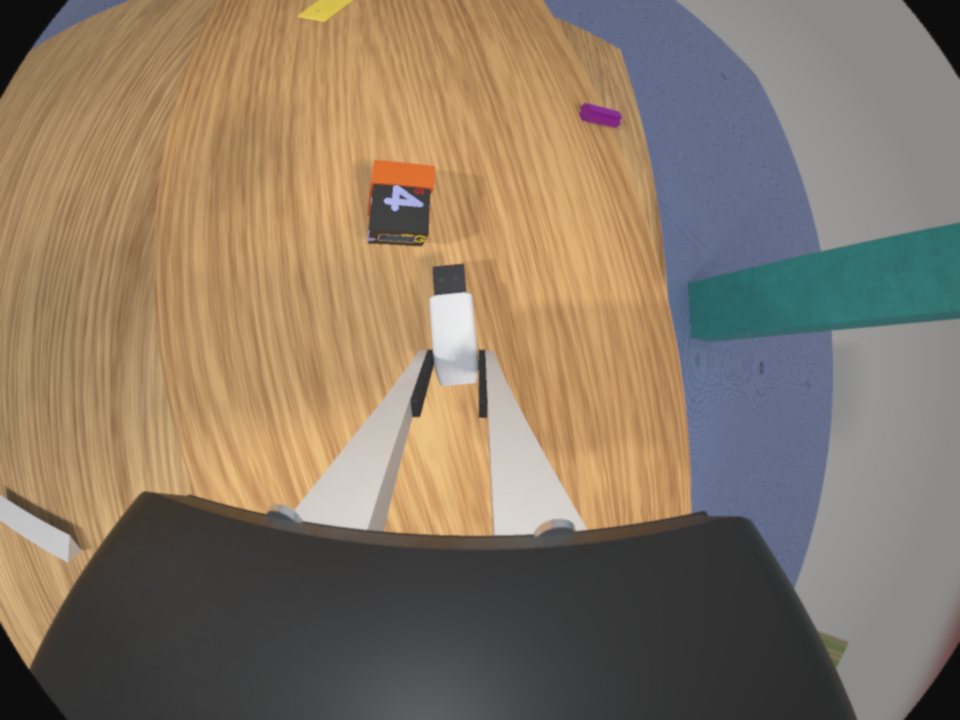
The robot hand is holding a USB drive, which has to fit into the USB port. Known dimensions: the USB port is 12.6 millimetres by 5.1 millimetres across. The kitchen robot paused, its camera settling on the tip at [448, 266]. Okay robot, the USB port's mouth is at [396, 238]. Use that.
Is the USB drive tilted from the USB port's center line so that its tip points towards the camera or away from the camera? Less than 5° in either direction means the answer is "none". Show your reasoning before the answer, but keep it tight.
If it were straight, the USB drive would be seen about 72° from end-on
It's seen about 71° from end-on
Its tail end leans 72 - 71 = 1° towards the camera, so its tip points away from the camera
=> none
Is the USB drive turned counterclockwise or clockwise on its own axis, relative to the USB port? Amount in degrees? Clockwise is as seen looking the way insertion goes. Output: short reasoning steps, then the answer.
Across its tip, its midline runs from [432, 268] to [464, 265]
Matched to the USB port, that would run from [433, 266] to [463, 266]
So it's rolled about 20° counterclockwise
=> counterclockwise, 20°
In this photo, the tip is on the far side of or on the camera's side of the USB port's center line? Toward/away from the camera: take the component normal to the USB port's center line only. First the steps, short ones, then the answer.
Tip at [448, 266], USB port at [396, 238]
Gap along the axis ≈ 7.6 mm
Pushed straight in, it lands at [448, 247]
Its miss has a component of 8.9 px away from the camera
Scale that way ≈ 0.97 px/mm
Offset = 8.9 / 0.97 = 9.2 mm
=> far side
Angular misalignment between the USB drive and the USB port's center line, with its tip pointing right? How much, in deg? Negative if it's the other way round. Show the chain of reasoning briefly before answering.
Tip at [448, 266]
30 mm back along its center line: [454, 344]
If it were straight, that would be at [448, 345]
The difference has a component of 6.2 px right
At about 2.72 px/mm, that's 6.2 / 2.72 = 2.3 mm
Its tail end leans asin(2.3 / 30) = 4° that way, so its tip points left
=> -4
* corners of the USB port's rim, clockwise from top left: [379, 234], [415, 237], [412, 242], [378, 240]
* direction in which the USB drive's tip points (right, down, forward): [-0.10, -0.99, 0.06]
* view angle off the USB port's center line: 68°
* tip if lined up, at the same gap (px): [395, 258]
